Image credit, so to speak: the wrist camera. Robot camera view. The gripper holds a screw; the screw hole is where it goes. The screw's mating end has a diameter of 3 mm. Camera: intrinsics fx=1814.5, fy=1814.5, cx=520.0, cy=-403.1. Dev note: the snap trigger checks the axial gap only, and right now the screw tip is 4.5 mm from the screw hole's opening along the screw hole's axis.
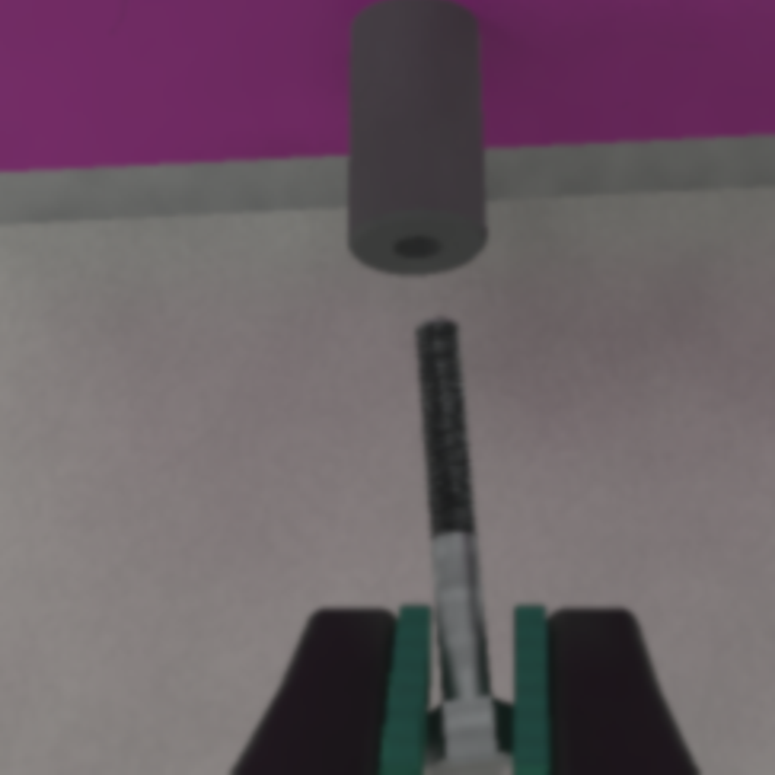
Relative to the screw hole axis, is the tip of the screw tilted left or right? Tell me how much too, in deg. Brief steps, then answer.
Tip at (437, 326)
20 mm back along its center line: (464, 669)
If it were straight, that would be at (444, 670)
The difference has a component of 20.7 px right
At about 17.33 px/mm, that's 20.7 / 17.33 = 1.2 mm
Its tail end leans asin(1.2 / 20) = 3° that way, so its tip points left
So: 3° left
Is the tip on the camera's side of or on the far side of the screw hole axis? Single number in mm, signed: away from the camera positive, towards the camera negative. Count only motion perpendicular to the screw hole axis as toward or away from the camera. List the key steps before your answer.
Tip at (437, 326), screw hole at (417, 247)
Gap along the axis ≈ 4.5 mm
Pushed straight in, it lands at (435, 260)
Its miss has a component of 13.0 px away from the camera
Scale that way ≈ 6.66 px/mm
Offset = 13.0 / 6.66 = 2.0 mm
So: 2.0
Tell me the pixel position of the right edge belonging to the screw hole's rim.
(442, 246)
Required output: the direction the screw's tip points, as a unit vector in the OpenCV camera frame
[-0.11, -0.71, 0.70]
